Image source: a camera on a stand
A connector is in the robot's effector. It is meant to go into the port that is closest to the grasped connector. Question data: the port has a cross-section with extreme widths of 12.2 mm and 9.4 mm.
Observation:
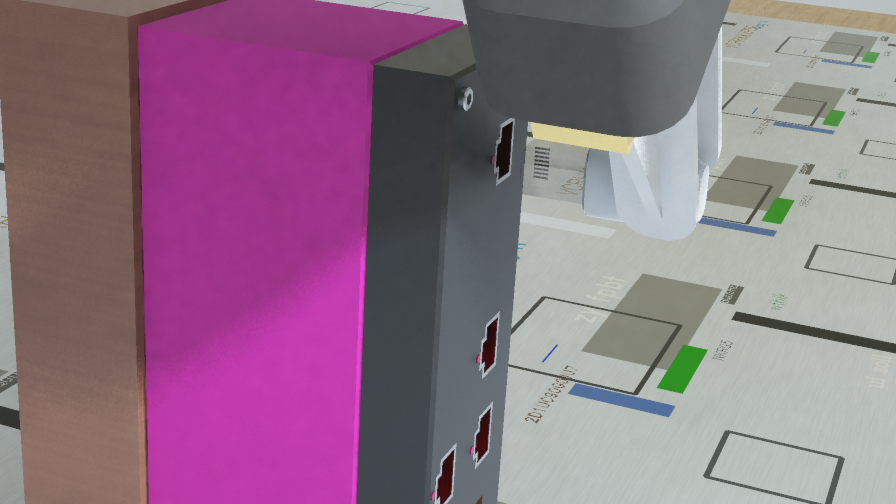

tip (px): (527, 165)
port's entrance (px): (505, 150)
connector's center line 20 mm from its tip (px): (612, 179)
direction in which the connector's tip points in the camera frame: [-0.93, -0.17, 0.32]
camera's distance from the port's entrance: 31.2 cm
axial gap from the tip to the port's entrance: 5.0 mm
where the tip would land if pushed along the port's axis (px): (507, 162)
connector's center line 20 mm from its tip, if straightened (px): (612, 180)
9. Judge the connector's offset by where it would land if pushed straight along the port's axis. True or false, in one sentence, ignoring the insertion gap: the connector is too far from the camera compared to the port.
True, it is too far from the camera.
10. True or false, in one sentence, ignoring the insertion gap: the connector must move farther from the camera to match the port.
False, it must not move farther from the camera.
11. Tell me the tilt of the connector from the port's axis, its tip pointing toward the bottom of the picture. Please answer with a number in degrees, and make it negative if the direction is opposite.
1
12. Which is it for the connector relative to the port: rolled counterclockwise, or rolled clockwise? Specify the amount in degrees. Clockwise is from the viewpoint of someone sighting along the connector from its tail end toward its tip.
2 degrees counterclockwise
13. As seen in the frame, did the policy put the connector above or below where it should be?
Below
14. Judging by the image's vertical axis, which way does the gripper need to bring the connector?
Up
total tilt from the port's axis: 2 degrees
